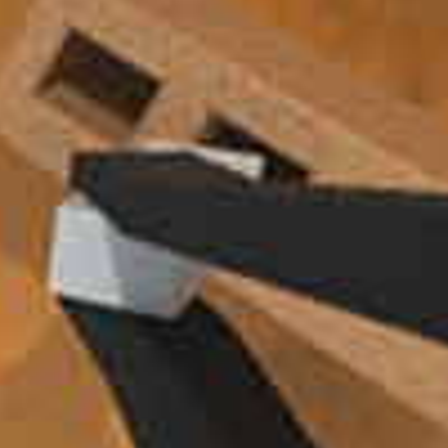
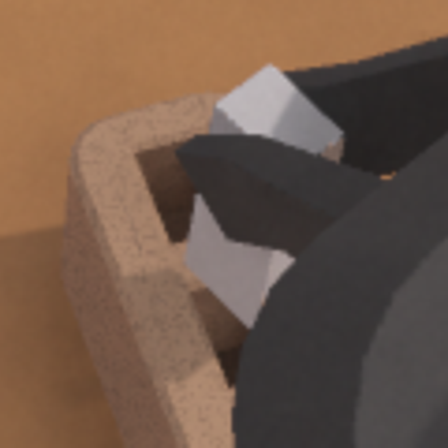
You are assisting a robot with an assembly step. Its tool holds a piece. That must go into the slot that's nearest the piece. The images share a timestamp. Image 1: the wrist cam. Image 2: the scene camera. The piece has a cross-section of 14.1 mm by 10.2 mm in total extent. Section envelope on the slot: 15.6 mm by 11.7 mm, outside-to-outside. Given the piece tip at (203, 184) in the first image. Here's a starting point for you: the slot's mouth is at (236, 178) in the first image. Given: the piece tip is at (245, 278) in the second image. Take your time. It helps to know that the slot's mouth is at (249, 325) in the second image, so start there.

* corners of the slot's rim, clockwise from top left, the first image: (209, 114), (310, 174), (263, 242), (166, 182)
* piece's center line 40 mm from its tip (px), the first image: (114, 261)
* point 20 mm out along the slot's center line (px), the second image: (260, 251)
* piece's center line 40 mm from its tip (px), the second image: (279, 120)
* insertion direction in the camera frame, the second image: [0.00, 0.64, 0.77]
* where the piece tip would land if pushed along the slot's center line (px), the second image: (241, 310)
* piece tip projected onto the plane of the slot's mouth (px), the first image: (219, 170)

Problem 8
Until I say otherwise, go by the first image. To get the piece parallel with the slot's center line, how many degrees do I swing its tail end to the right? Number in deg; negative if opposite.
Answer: -1

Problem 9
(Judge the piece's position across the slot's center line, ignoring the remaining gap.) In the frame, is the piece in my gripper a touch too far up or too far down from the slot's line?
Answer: up

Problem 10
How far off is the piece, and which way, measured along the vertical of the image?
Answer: 1 mm toward the top

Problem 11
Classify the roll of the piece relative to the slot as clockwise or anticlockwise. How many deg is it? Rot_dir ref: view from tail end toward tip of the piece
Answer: anticlockwise, 23°

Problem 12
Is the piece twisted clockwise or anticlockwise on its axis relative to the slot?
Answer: anticlockwise

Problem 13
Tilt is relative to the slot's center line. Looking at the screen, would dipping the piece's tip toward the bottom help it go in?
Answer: No

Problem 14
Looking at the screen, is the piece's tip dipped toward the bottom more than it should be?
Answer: Yes
